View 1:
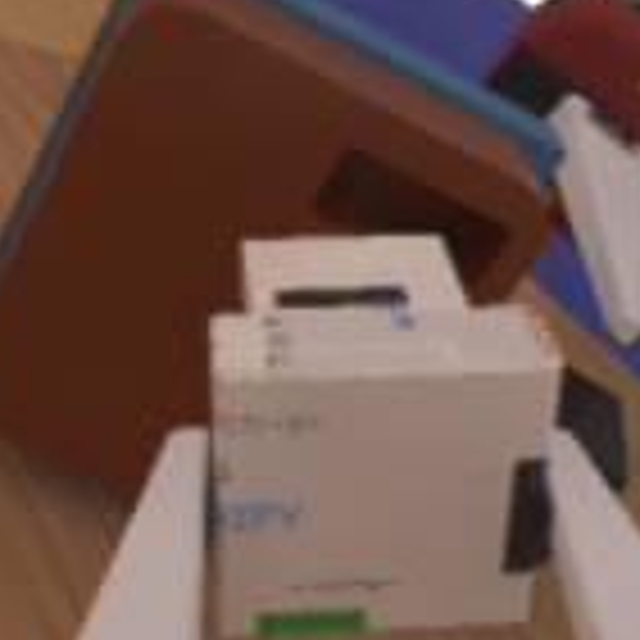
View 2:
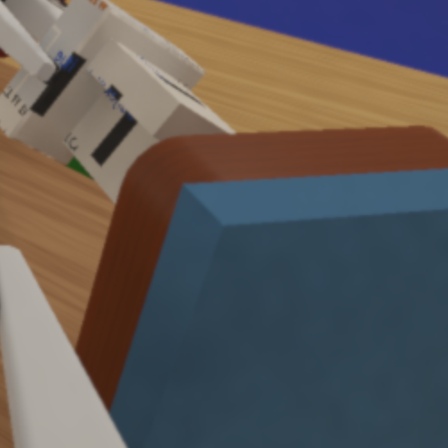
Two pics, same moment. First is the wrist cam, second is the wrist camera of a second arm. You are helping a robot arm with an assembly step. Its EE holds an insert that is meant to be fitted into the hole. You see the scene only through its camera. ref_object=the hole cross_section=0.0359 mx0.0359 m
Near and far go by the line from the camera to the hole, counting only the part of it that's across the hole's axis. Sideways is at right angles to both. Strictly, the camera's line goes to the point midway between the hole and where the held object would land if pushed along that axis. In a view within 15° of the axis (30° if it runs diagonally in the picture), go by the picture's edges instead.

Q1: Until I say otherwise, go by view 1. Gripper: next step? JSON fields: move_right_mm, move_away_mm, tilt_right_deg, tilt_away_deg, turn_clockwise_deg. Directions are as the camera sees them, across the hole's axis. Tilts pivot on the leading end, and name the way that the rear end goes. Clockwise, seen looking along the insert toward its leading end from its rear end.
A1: {"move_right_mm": 8.9, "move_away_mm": 5.5, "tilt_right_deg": -4, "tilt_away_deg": 1, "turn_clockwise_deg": 28}
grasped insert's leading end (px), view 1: (338, 324)
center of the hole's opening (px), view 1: (382, 265)
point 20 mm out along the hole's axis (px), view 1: (390, 319)
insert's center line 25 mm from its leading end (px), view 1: (357, 404)
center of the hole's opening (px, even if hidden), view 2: (200, 235)
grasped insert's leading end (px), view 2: (176, 174)
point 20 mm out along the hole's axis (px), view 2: (157, 190)
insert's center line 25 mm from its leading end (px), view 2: (128, 124)
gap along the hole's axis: 28.4 mm
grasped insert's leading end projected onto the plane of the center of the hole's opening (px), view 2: (237, 235)
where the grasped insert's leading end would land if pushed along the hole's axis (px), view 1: (331, 246)
